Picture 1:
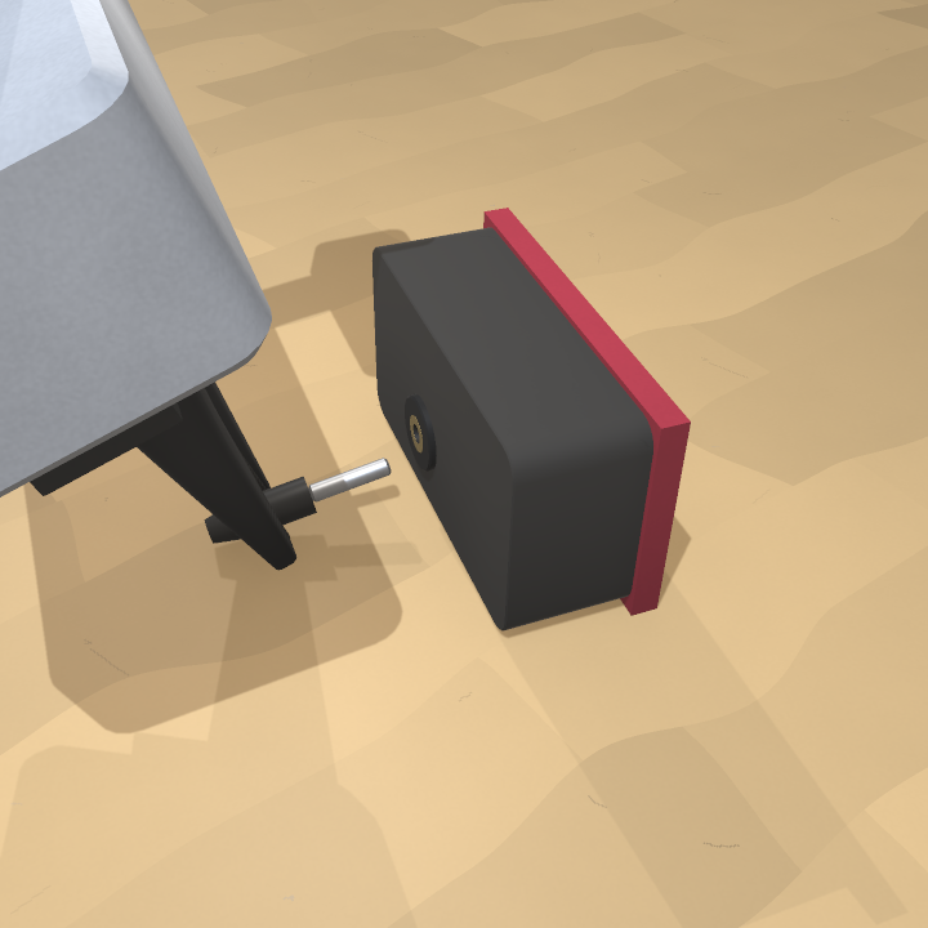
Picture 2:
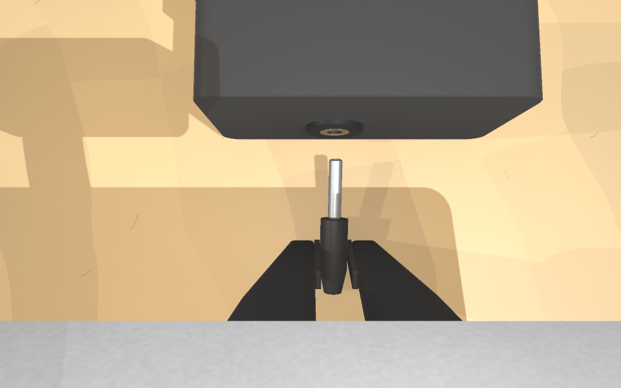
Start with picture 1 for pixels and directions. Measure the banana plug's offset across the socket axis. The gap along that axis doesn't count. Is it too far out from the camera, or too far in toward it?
Too far out from the camera, 3.8 mm.

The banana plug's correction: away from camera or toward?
Toward the camera.

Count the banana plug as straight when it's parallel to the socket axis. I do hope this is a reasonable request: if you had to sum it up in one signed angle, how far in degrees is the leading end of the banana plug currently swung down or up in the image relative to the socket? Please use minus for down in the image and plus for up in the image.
+7°

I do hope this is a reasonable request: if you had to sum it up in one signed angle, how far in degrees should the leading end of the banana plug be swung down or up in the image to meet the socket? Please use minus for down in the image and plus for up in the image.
-7°

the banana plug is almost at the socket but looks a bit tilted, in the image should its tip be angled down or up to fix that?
its tip should be angled down.

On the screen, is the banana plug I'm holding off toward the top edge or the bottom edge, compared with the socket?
bottom

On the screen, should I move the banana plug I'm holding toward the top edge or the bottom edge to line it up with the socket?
top

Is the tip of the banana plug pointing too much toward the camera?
Yes

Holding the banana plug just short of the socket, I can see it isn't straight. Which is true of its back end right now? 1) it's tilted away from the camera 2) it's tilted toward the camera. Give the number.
1
